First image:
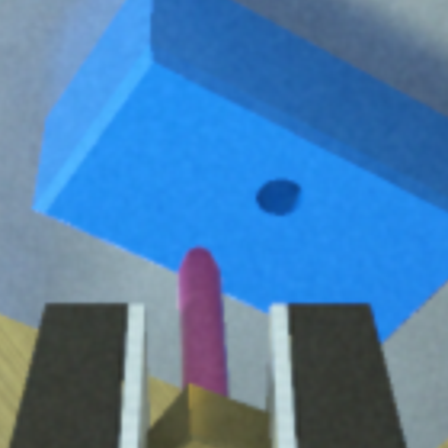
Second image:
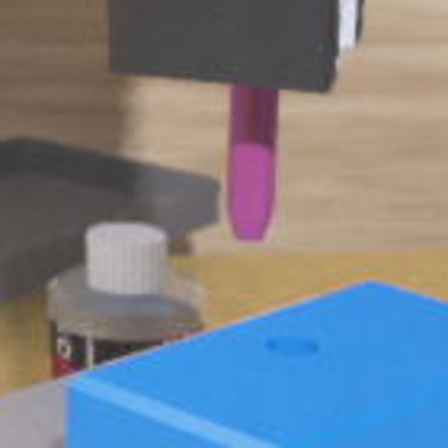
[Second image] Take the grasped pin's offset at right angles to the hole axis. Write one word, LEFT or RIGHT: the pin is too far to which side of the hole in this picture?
LEFT
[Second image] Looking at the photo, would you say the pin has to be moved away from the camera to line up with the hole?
Yes
